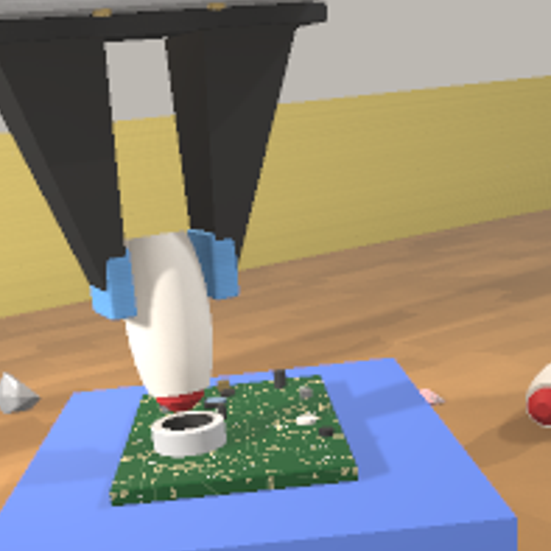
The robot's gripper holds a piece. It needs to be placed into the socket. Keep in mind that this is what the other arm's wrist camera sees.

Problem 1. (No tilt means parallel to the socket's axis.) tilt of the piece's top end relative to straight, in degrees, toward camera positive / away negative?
-5°
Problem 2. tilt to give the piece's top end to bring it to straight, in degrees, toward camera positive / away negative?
+5°
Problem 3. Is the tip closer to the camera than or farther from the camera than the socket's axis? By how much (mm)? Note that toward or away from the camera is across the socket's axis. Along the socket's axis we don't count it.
Hard to tell from this view: somewhere between 1.0 mm closer and 13.0 mm farther. A closer look or another angle would help.
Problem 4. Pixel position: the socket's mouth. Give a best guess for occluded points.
(187, 421)
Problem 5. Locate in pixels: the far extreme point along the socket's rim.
(186, 414)
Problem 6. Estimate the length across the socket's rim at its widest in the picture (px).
50 px
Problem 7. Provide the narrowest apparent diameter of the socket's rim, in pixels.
14 px
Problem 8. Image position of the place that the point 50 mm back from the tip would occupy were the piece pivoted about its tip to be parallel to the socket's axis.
(162, 260)
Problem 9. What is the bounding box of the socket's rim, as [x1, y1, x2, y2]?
[162, 414, 212, 429]
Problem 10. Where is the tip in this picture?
(182, 410)
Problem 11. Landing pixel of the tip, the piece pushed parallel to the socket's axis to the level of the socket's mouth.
(184, 420)
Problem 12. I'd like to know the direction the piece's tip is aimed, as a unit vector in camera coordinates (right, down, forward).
[0.15, 0.97, 0.18]
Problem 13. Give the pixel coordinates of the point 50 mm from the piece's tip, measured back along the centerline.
(158, 259)
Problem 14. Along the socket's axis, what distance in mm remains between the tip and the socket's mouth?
3.6 mm
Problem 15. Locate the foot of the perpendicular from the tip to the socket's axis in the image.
(186, 411)
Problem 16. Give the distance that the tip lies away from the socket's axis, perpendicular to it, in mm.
2.4 mm
